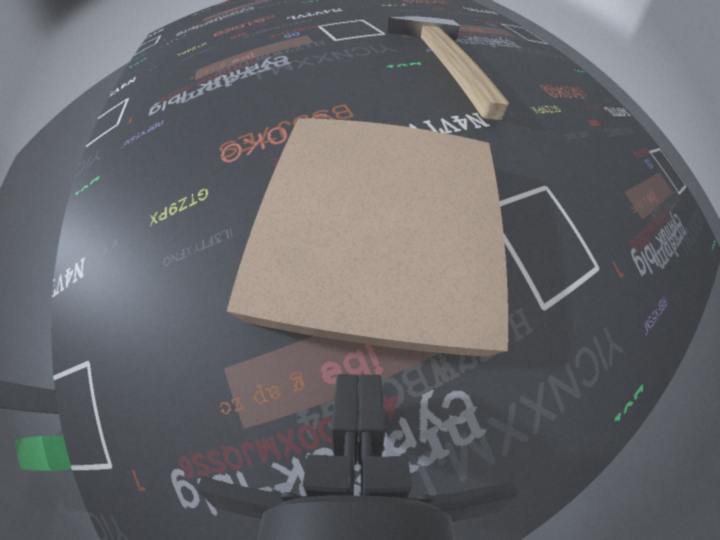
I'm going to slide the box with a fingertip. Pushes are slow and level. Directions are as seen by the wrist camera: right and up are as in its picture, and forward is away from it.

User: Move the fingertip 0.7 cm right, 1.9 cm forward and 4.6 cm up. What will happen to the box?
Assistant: It slides along with almost no turn.

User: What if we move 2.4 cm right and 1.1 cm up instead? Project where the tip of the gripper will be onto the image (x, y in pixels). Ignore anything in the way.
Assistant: (415, 370)

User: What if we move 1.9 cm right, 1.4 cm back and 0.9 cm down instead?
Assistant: (406, 428)
